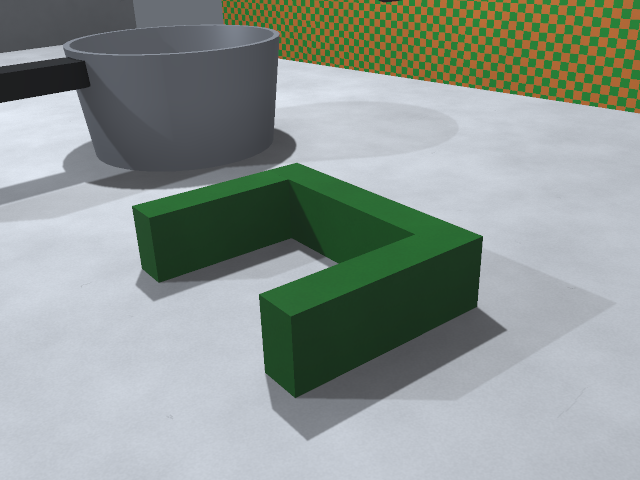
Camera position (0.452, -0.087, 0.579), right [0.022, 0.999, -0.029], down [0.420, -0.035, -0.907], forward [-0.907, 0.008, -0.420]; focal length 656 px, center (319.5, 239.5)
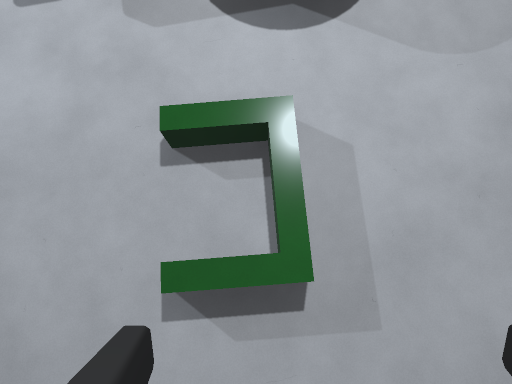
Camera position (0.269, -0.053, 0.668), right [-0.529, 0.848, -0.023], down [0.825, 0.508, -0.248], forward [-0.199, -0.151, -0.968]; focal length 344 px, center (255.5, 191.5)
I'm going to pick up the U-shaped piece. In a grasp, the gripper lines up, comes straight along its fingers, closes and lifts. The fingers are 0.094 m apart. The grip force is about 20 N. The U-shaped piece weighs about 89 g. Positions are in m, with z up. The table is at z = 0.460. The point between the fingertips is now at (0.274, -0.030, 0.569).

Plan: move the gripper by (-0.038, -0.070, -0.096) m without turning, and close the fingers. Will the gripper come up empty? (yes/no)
no

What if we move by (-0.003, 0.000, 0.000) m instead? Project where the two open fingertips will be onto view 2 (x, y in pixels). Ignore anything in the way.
(158, 336) and (509, 333)

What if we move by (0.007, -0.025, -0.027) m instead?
(108, 308) and (376, 305)
